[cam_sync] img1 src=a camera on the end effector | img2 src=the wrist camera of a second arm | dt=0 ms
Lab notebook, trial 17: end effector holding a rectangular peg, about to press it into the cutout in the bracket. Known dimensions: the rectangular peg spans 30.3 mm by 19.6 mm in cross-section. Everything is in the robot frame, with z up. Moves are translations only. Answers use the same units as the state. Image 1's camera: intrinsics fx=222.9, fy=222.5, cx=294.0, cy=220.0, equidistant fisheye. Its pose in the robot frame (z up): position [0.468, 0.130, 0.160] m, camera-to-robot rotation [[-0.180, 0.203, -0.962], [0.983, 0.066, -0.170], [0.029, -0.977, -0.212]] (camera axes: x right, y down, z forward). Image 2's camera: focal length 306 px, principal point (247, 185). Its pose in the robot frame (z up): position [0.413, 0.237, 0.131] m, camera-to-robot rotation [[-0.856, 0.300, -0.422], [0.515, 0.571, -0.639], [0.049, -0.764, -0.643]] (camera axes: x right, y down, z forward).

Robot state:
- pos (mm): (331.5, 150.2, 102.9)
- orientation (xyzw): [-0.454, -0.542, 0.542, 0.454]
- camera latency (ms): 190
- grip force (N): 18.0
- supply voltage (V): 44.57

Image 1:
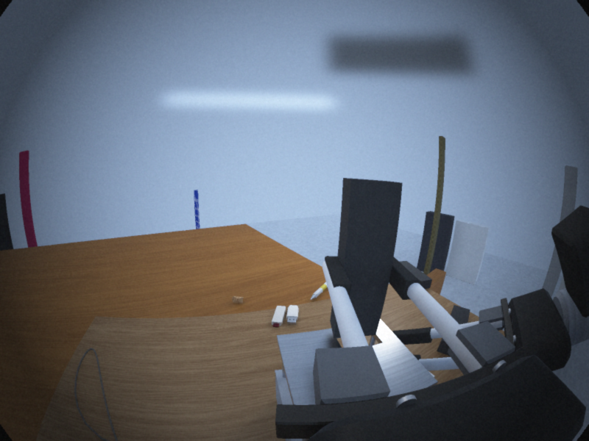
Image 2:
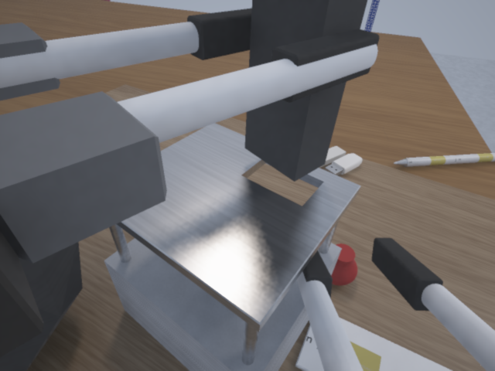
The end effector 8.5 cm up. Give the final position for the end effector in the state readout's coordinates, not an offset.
(331.5, 150.2, 187.9)
